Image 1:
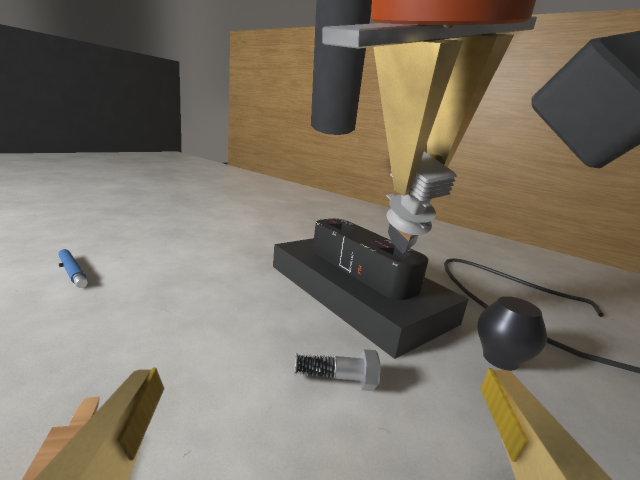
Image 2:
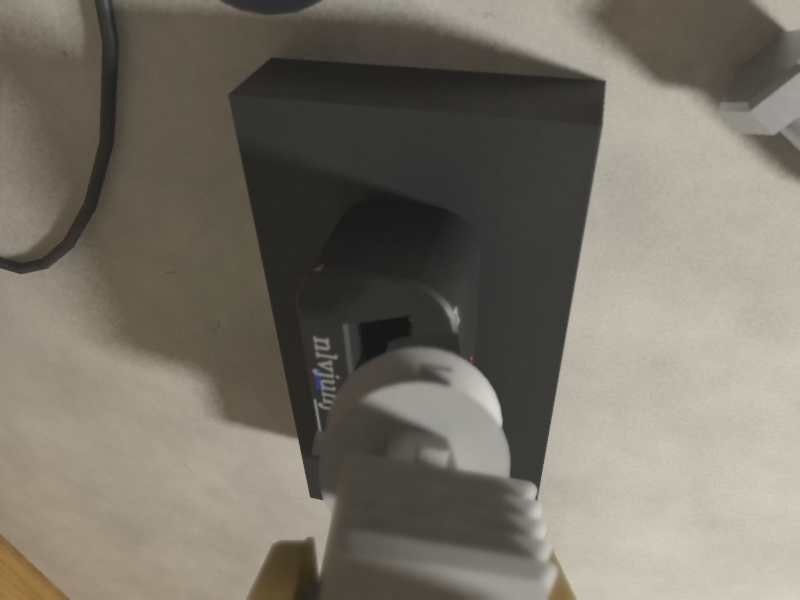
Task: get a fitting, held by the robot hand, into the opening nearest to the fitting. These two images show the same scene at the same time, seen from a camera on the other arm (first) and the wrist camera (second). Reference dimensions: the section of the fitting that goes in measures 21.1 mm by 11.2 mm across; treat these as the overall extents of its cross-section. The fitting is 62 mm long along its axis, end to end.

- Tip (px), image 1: [401, 247]
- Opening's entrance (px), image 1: [396, 251]
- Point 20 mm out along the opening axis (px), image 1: [401, 225]
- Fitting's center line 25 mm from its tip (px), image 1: [409, 217]
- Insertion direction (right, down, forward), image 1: [-0.11, 0.93, 0.35]
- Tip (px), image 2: [412, 357]
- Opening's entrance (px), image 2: [379, 356]
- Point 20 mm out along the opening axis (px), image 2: [349, 429]
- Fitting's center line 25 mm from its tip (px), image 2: [413, 440]
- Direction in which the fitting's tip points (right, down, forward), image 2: [0.01, -0.43, 0.90]
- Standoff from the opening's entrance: 9 mm
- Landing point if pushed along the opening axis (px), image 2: [424, 326]
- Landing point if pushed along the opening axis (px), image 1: [398, 259]
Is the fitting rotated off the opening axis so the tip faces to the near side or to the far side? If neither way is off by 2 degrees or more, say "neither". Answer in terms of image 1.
Far side
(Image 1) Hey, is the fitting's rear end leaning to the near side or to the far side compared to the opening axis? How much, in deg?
Near side, 20 degrees
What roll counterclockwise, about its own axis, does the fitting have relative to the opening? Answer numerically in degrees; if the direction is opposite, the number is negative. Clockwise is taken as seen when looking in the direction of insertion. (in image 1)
-11
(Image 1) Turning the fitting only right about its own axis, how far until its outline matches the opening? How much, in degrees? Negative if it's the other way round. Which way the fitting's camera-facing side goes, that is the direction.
+11
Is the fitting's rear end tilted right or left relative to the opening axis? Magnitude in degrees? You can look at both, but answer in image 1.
Right, 3 degrees
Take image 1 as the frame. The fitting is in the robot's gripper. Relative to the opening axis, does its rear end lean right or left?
Right
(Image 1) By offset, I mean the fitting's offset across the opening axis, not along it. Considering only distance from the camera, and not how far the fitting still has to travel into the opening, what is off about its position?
It is too close to the camera
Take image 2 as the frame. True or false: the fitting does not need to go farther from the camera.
False
